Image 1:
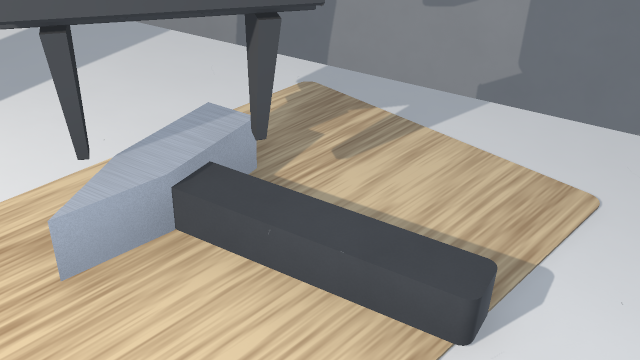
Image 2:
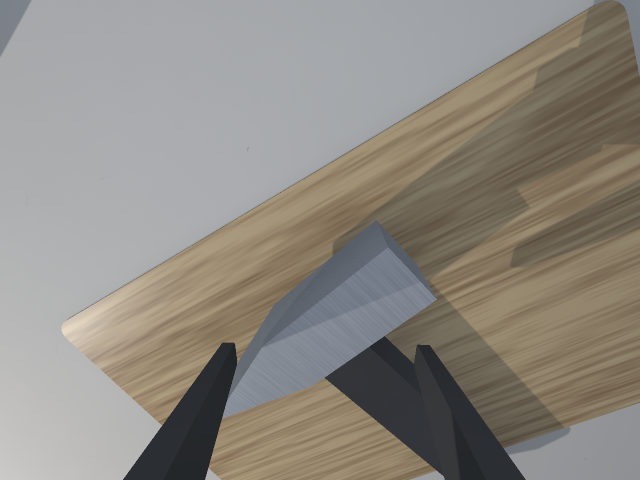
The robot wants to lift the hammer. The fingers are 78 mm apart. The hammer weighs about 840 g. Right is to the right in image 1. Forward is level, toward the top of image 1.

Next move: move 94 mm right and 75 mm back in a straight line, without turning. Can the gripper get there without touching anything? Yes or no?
Yes
